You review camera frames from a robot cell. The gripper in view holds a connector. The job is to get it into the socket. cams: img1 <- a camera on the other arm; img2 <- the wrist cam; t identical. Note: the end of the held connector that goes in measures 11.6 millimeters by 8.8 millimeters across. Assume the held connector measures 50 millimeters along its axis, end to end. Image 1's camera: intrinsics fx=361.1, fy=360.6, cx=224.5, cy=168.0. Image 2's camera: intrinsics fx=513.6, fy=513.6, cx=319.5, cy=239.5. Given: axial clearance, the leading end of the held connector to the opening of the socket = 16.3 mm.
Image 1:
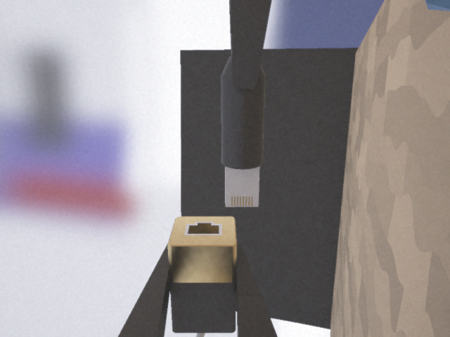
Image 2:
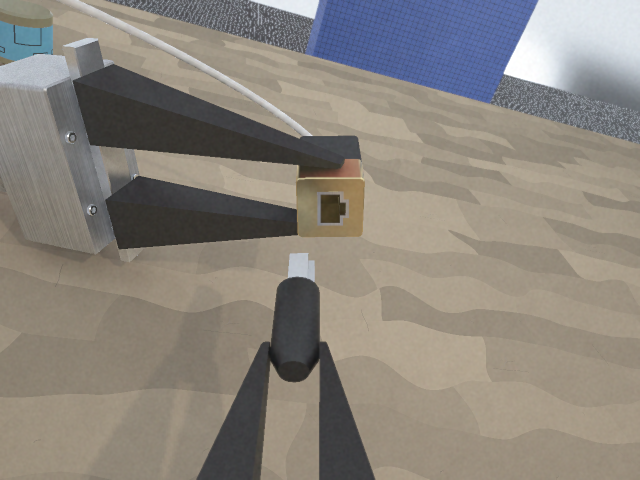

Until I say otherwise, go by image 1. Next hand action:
Move the connector 14.3 mm left and 11.5 mm to the far side. Then slide it straight in.
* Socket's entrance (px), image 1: (203, 229)
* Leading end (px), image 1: (241, 203)
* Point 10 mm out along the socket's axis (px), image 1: (203, 206)
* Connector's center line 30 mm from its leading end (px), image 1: (242, 120)
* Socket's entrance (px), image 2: (330, 209)
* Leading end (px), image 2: (299, 265)
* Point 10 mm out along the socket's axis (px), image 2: (330, 223)
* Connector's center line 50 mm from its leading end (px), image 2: (293, 371)
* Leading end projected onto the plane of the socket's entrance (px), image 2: (301, 241)
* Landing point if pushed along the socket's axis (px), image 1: (240, 243)
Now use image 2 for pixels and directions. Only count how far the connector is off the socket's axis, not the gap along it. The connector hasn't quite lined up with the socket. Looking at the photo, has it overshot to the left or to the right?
It has overshot to the left.
